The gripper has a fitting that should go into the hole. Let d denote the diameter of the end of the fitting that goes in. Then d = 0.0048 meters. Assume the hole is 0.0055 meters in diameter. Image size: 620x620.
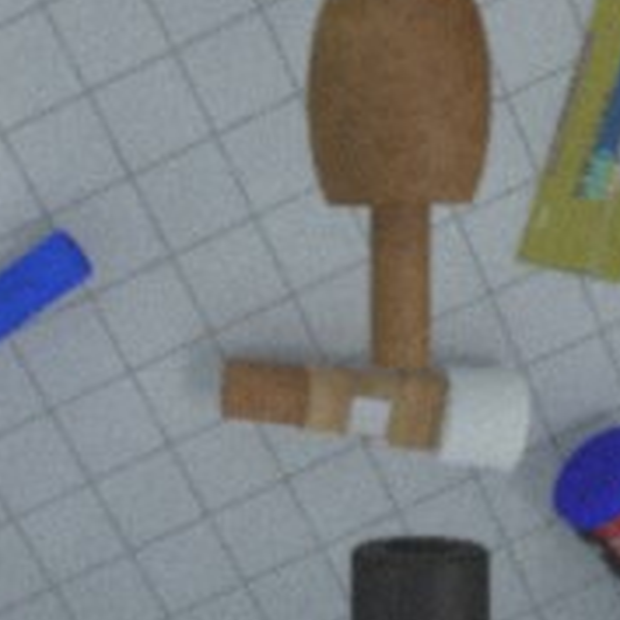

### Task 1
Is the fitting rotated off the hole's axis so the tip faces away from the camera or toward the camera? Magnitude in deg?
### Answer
0°

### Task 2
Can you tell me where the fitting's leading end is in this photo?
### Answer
(400, 365)

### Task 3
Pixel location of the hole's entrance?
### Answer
(419, 547)

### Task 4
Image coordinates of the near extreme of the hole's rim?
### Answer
(419, 553)

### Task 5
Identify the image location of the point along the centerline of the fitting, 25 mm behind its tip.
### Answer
(398, 44)

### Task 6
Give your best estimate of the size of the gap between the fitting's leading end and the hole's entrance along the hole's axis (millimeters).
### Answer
14.0 mm

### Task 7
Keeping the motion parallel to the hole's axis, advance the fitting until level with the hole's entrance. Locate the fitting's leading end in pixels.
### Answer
(401, 540)
